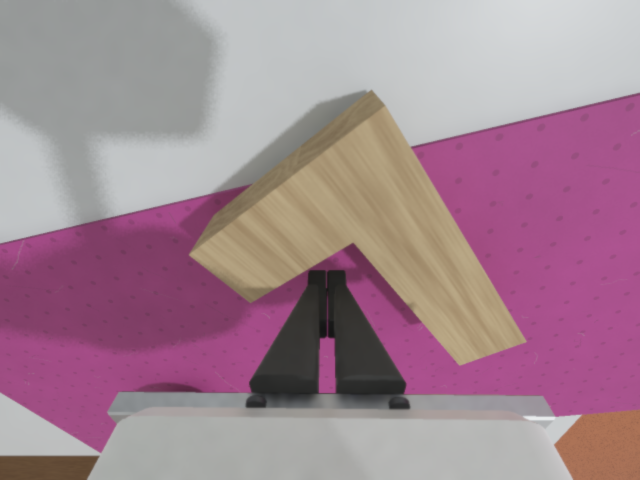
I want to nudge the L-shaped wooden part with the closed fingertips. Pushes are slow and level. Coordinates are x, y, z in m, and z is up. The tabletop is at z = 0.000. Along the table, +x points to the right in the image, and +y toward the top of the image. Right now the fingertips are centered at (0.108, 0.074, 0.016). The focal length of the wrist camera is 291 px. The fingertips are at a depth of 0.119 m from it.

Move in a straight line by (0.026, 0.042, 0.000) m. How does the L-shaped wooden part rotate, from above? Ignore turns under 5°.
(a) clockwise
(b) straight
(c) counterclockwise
a

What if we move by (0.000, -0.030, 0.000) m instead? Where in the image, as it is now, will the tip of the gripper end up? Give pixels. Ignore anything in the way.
(326, 327)
